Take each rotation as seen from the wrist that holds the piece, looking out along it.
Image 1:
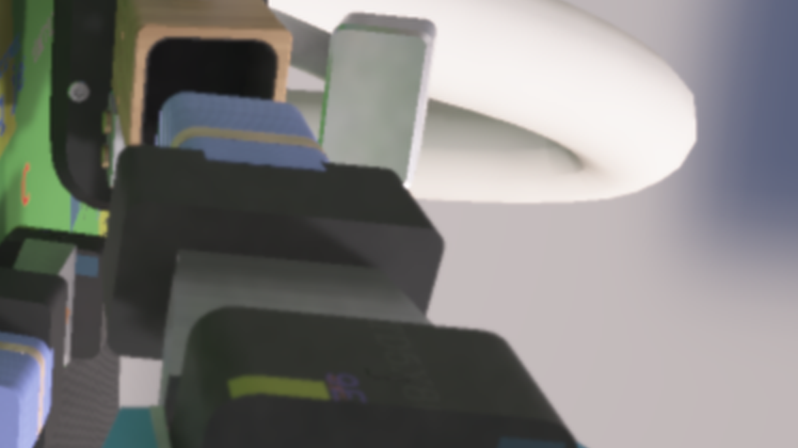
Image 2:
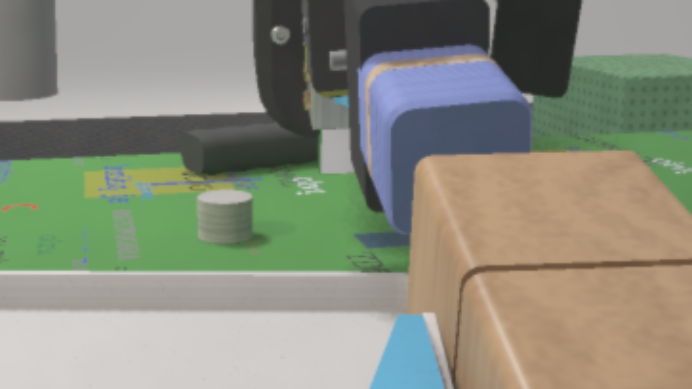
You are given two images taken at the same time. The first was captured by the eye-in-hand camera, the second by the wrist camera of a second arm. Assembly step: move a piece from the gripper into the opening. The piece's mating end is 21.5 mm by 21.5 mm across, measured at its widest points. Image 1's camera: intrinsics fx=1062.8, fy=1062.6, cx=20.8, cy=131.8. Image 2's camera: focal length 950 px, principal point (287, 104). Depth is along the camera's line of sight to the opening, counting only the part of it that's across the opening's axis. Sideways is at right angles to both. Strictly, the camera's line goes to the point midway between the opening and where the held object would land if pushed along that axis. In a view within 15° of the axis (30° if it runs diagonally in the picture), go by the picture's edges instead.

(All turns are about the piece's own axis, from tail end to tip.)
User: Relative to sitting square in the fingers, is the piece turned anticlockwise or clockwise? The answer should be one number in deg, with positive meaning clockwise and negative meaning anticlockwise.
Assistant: 4
